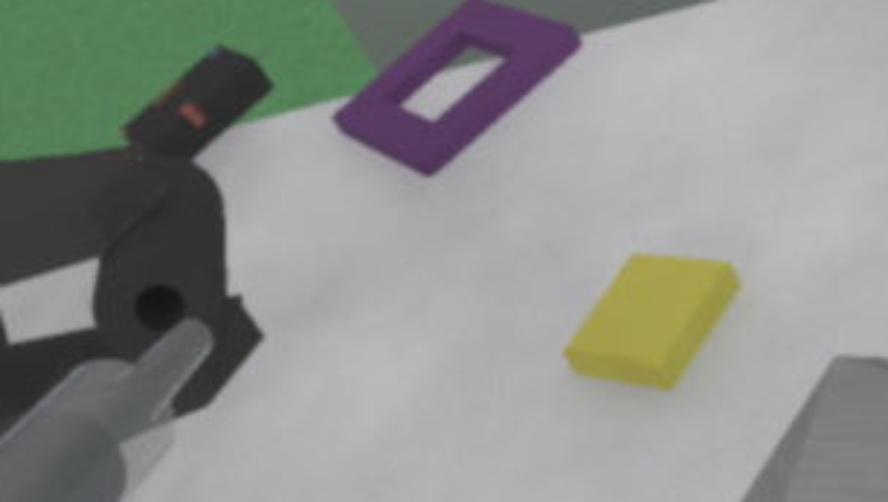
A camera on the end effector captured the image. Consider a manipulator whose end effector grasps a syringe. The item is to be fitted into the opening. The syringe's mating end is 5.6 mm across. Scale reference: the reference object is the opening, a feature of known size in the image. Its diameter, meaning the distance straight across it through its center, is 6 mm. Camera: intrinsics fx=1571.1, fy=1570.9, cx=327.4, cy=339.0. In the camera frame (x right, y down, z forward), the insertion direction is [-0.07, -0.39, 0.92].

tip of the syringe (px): (193, 337)
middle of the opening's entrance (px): (159, 308)
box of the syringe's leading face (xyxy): [175, 319, 212, 356]
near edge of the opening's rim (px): (161, 284)
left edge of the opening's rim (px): (134, 307)
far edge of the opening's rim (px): (158, 332)
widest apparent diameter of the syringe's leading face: 40 px
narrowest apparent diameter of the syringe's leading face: 34 px
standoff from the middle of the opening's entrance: 9.9 mm
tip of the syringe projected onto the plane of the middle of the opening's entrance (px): (194, 304)
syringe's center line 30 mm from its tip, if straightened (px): (191, 461)
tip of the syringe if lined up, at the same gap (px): (157, 341)
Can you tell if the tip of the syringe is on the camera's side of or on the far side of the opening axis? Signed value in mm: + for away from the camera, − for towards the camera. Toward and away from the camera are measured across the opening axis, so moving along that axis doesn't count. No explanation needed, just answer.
-0.7
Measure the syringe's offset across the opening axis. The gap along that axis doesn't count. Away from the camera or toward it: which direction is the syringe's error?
Toward the camera.
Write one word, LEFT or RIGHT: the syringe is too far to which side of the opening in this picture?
RIGHT
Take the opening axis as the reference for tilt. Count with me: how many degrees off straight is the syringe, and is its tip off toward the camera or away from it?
2 degrees, toward the camera.
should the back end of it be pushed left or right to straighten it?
right
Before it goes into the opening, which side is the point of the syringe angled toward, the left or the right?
It's angled toward the right.
